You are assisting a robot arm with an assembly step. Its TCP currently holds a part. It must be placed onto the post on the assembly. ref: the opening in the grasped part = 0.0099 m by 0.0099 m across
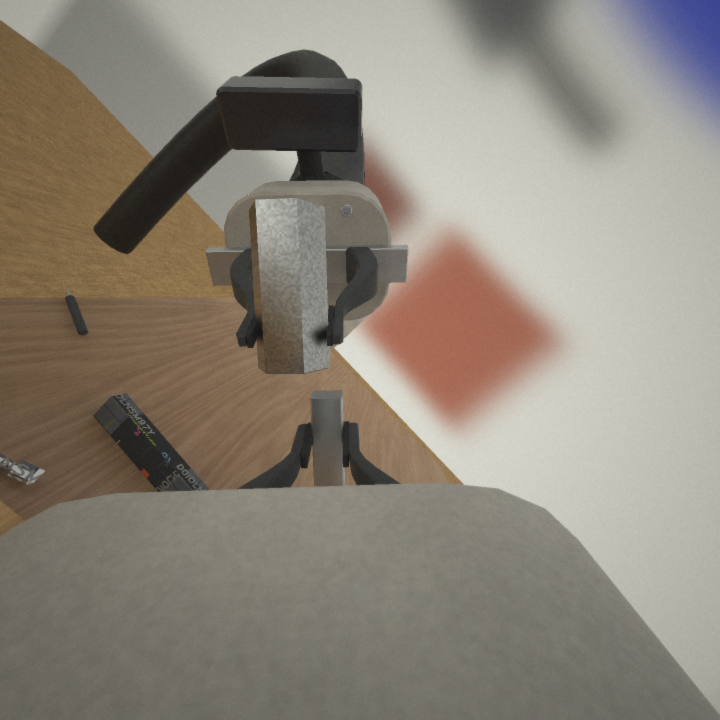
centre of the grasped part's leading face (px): (293, 368)
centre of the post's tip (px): (326, 394)
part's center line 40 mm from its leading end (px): (287, 231)
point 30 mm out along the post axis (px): (323, 295)
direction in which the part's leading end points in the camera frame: [0.02, 0.99, 0.15]
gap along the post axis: 8.3 mm
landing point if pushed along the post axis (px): (295, 394)
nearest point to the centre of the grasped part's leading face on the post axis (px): (325, 368)
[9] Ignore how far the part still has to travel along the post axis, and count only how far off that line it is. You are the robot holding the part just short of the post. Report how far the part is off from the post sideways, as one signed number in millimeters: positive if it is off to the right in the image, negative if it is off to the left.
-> -9.7 mm
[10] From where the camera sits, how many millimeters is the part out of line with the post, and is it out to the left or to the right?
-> 9.7 mm, to the left
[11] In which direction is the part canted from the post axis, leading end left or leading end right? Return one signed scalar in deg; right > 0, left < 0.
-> 0
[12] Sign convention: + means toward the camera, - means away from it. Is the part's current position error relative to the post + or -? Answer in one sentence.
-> The error is -.
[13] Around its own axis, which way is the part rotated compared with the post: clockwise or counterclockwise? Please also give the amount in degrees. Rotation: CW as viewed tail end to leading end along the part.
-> counterclockwise, 24°
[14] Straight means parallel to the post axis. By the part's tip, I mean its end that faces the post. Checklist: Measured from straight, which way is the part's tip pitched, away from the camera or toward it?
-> The tip is pitched 2° toward the camera.
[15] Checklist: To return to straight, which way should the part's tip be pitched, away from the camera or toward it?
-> The tip should be pitched 2° away from the camera.
